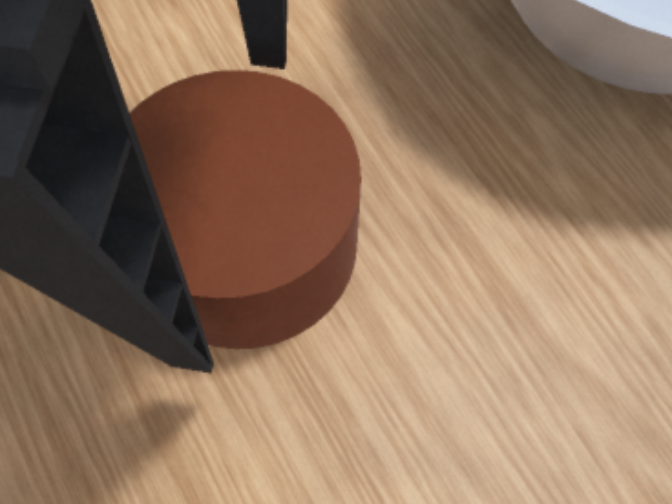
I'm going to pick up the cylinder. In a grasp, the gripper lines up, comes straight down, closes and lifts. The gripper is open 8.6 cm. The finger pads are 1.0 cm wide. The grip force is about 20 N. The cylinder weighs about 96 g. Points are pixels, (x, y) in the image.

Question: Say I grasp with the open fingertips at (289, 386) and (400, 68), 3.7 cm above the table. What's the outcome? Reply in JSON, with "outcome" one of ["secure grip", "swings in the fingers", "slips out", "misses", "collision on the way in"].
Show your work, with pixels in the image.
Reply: Way in: clear.
Between the pads: nothing. They close 0.3 cm short of it.
Answer: {"outcome": "misses"}
